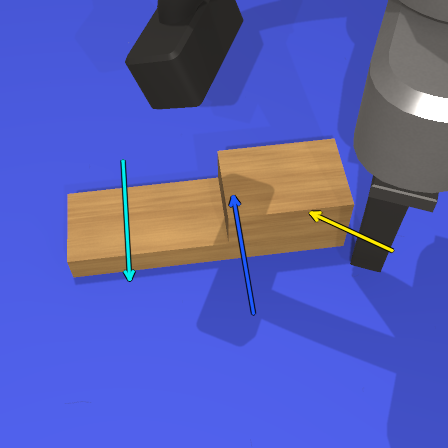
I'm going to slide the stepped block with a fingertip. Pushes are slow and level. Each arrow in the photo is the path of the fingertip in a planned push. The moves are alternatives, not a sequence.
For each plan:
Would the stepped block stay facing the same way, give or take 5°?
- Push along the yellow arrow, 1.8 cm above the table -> No.
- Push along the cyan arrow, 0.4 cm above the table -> No.
